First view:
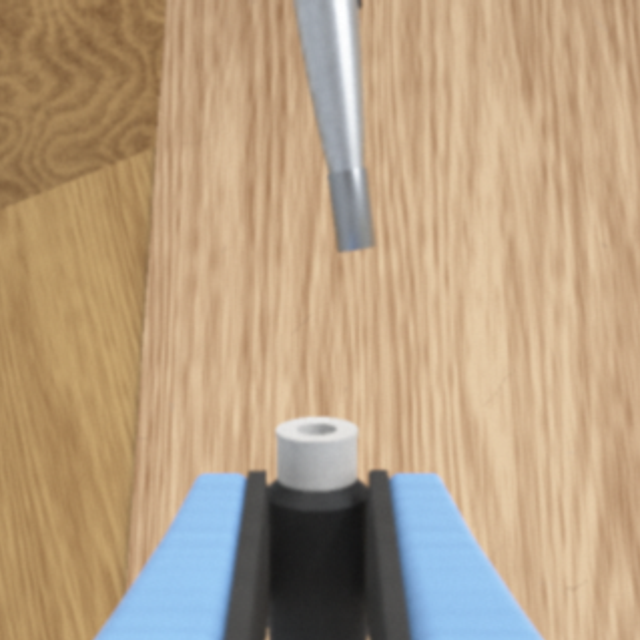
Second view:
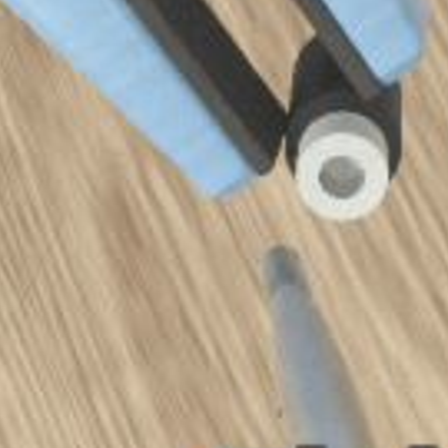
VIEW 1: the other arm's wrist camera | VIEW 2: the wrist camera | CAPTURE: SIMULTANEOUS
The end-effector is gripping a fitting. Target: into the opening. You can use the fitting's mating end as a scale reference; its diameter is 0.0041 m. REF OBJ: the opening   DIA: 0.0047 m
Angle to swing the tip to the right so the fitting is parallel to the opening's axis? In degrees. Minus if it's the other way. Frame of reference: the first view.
-8
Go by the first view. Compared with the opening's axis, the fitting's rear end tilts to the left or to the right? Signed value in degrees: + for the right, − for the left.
-8
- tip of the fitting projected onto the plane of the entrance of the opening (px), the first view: (354, 437)
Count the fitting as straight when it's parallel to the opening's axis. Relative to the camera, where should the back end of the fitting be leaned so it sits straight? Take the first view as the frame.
Toward the camera
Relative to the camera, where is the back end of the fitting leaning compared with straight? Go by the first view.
Away from the camera
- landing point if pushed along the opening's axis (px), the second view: (290, 177)
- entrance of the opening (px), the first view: (316, 429)
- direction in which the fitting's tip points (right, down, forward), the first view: [0.16, 0.95, 0.28]
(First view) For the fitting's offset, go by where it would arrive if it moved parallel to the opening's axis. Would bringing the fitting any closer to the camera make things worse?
Yes
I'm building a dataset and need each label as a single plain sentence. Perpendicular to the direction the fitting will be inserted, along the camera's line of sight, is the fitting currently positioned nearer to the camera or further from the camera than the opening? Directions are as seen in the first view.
It is positioned nearer to the camera.
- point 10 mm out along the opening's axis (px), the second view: (340, 219)
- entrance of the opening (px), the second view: (341, 177)
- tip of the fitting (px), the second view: (280, 265)
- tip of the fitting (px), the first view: (356, 249)
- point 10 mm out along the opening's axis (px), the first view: (316, 341)
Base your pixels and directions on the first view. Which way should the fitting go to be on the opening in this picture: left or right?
left
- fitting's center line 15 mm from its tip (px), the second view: (303, 344)
